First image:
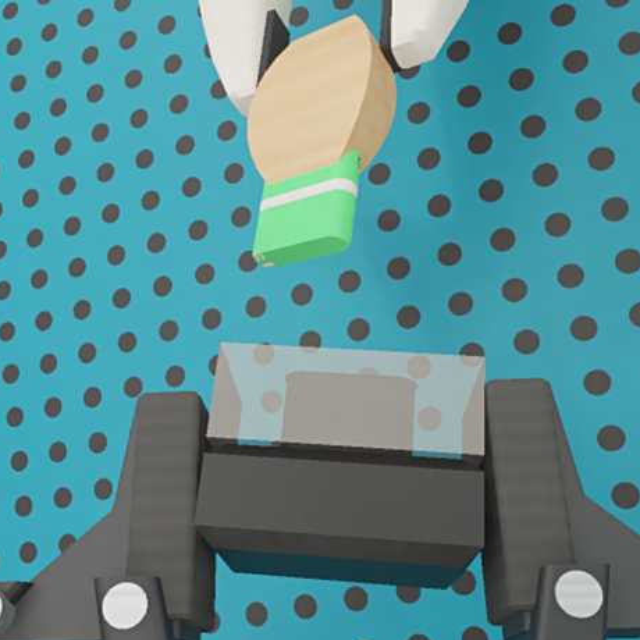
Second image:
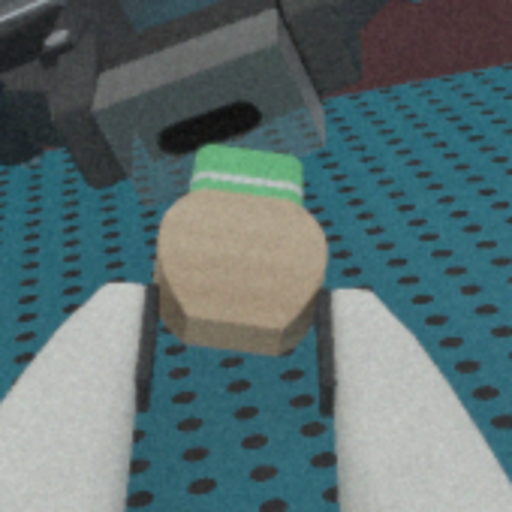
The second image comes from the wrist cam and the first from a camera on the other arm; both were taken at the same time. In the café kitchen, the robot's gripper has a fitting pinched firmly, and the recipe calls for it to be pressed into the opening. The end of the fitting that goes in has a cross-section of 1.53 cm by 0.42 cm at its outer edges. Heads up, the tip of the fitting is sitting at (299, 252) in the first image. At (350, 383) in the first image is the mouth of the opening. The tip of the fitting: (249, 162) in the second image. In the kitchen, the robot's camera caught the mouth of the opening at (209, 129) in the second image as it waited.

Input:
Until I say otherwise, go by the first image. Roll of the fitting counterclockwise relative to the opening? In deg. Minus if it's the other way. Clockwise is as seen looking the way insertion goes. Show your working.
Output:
Across its tip, its midline runs from (257, 262) to (345, 241)
Matched to the opening, that would run from (247, 248) to (352, 256)
So it's rolled about 30° clockwise
=> -30

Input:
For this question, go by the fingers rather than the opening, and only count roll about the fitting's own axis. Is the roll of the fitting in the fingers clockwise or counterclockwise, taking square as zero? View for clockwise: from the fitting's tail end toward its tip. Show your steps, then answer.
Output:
Across its tip, its midline runs from (257, 262) to (345, 241)
Square in the fingers, that would run from (255, 260) to (347, 244)
So it's rolled about 6° clockwise
=> Clockwise

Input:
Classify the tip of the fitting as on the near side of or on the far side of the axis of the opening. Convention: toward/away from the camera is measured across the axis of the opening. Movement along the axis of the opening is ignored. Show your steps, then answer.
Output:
The first image: tip at (299, 252), opening at (350, 383)
The second image: tip at (249, 162), opening at (209, 129)
Let g be the gap along the axis, d the offset away from the first image's camera, and s the offset to the right in the first image
s ≈ -8.3 mm
In the first image it looks 17.2 mm out along the axis: 0.92 g - 0.4 d - 0.02 s = 17.2
In the second image it looks 4.2 mm out along the axis: 0.53 g + 0.72 d + 0.44 s = 4.2
Solving: g = 17.6 mm, d = -2.1 mm
=> Near side

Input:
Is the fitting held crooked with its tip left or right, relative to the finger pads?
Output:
Left

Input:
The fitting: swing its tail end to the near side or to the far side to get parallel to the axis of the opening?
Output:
Far side

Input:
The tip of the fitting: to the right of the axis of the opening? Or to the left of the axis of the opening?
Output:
Left

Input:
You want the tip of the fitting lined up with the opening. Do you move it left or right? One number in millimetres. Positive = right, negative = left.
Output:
8.3

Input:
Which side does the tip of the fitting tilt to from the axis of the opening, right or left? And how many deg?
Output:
Left, 2°

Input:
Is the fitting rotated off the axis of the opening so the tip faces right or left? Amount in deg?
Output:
Left, 2°

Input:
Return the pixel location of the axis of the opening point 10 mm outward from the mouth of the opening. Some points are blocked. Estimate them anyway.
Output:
(355, 314)

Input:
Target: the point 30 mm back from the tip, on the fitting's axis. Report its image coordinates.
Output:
(324, 77)

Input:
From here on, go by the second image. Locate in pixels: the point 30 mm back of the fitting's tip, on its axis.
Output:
(236, 295)

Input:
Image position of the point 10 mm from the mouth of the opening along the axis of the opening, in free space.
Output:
(206, 165)

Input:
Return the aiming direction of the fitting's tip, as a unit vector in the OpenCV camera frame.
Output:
[0.07, -0.45, 0.89]

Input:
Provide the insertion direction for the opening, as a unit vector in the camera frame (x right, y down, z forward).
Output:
[0.02, -0.47, 0.88]

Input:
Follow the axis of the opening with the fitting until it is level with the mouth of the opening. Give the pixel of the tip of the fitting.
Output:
(250, 98)

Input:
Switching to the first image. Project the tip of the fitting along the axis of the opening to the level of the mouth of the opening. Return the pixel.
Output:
(287, 371)
